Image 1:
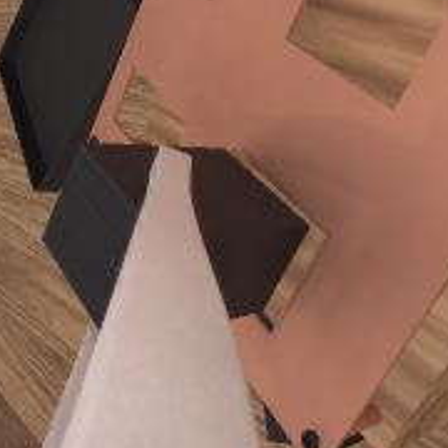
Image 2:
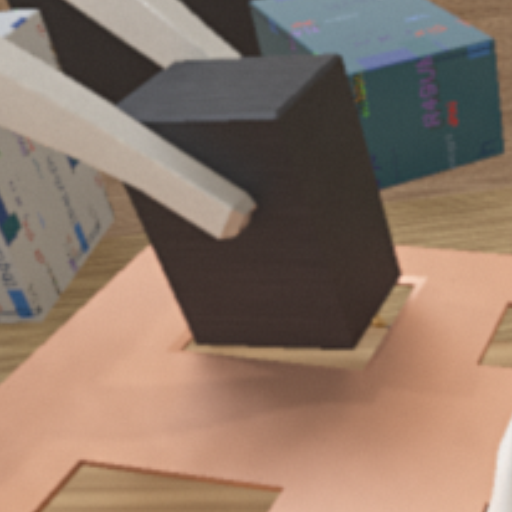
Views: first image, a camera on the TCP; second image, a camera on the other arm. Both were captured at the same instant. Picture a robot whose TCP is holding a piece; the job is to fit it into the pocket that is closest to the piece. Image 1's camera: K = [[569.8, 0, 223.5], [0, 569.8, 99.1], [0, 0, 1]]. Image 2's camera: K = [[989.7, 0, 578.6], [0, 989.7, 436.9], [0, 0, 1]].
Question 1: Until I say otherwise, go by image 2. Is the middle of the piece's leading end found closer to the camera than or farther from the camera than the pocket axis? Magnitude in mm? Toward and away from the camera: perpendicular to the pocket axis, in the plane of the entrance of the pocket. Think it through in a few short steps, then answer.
Image 2: leading end at (303, 312), pocket at (302, 312)
Image 1: leading end at (244, 225), pocket at (249, 235)
Let g be the gap along the axis, d the offset away from image 2's camera, and s the offset to the right in image 2
s ≈ 0.2 mm
In image 2 it looks 0.1 mm out along the axis: 0.85 g + 0.52 d = 0.1
In image 1 it looks -2.8 mm across the axis (down is positive): 0.99 d - 0.16 s = -2.8
Solving: g = 1.8 mm, d = -2.8 mm
Answer: 2.8 mm closer
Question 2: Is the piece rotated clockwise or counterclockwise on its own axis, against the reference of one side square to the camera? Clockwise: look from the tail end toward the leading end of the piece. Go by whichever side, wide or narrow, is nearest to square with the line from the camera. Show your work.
Across its leading end, its midline runs from (231, 310) to (377, 313)
Square to the camera, that would run from (223, 336) to (380, 288)
So it's rolled about 35° clockwise
Answer: clockwise
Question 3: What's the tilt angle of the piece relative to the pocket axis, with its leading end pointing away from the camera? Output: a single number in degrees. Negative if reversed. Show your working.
If it were straight, the piece would be seen about 58° from end-on
It's seen about 60° from end-on
Its tail end leans 60 - 58 = 2° farther from the camera, so its leading end points closer to the camera
Answer: -2
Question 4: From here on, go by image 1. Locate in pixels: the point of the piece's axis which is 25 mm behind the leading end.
(179, 232)
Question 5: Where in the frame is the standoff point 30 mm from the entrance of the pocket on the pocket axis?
(163, 240)
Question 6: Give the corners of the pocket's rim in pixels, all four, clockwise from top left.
(232, 146), (324, 235), (268, 335), (190, 235)
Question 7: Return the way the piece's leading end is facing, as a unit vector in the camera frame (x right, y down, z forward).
[0.68, 0.09, 0.72]
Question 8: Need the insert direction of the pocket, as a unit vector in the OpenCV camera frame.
[0.74, 0.12, 0.66]
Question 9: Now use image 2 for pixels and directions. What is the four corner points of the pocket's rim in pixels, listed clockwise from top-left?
(250, 266), (416, 281), (361, 367), (178, 346)
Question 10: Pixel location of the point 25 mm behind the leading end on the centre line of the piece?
(265, 208)
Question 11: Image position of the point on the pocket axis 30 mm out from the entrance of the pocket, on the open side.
(270, 187)
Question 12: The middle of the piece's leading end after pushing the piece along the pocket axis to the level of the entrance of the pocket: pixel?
(304, 319)
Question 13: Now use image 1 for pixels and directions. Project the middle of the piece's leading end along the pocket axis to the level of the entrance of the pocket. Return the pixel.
(249, 225)
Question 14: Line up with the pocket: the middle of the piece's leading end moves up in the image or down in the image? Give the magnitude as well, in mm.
2.8 mm down
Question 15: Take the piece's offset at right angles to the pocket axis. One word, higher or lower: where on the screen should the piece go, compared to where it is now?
lower
